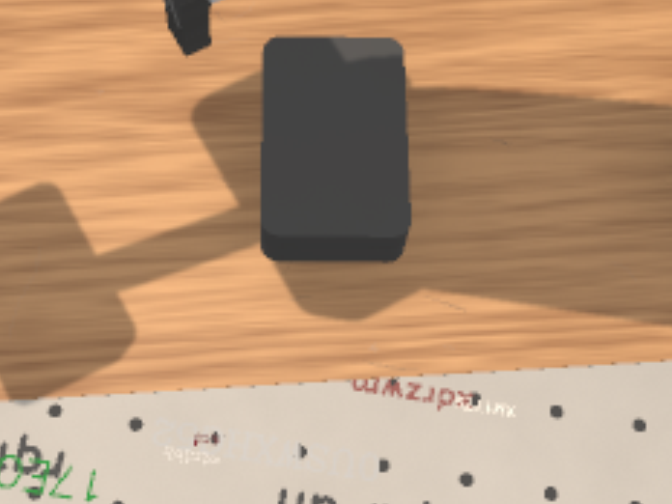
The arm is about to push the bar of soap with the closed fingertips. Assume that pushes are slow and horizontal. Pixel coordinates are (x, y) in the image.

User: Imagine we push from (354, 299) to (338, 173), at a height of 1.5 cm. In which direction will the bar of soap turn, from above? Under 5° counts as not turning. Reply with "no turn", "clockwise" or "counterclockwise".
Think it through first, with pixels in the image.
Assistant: In the image, it goes mostly up.
The center of mass is at (332, 147). Projected to the push's height, it's at (333, 143).
The push's line passes through the center of mass.
Pushing up, through the center of mass, slides it with almost no turn.
Answer: no turn
